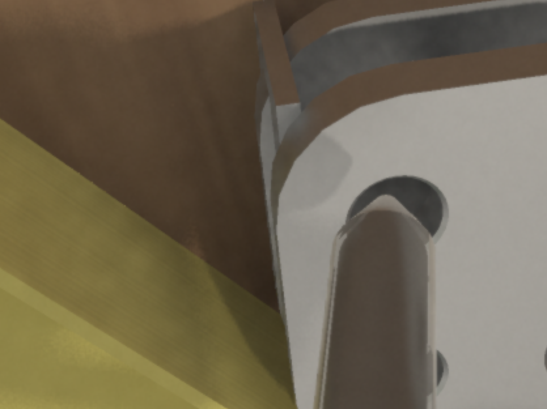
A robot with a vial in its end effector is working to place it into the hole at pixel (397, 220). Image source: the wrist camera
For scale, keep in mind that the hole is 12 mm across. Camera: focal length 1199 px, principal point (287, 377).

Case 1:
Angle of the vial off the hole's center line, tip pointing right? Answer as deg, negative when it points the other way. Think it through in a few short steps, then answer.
Tip at (386, 205)
30 mm back along its center line: (376, 374)
If it were straight, that would be at (442, 380)
The difference has a component of 60.2 px left
At about 10.72 px/mm, that's 60.2 / 10.72 = 5.6 mm
Its rear end leans asin(5.6 / 30) = 11° that way, so its tip points right
Final answer: +11

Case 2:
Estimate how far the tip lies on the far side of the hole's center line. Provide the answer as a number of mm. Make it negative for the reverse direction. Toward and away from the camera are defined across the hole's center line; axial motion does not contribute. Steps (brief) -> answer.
Tip at (386, 205), hole at (397, 220)
Gap along the axis ≈ 11.6 mm
Pushed straight in, it lands at (368, 152)
Its miss has a component of 73.7 px to the near side
Scale that way ≈ 6.78 px/mm
Offset = 73.7 / 6.78 = 10.9 mm
Final answer: -10.9

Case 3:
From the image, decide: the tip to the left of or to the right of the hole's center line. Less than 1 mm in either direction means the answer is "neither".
neither

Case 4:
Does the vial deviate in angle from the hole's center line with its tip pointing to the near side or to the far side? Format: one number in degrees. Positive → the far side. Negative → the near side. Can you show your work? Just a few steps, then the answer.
Tip at (386, 205)
30 mm back along its center line: (376, 374)
If it were straight, that would be at (442, 380)
The difference has a component of 21.8 px to the near side
At about 7.79 px/mm, that's 21.8 / 7.79 = 2.8 mm
Its rear end leans asin(2.8 / 30) = 5° that way, so its tip points to the far side
Final answer: +5

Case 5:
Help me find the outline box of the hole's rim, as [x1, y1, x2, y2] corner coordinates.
[350, 179, 443, 259]

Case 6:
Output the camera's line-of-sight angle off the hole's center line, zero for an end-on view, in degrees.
36

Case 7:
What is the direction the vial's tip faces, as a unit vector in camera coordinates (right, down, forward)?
[0.09, -0.64, 0.77]
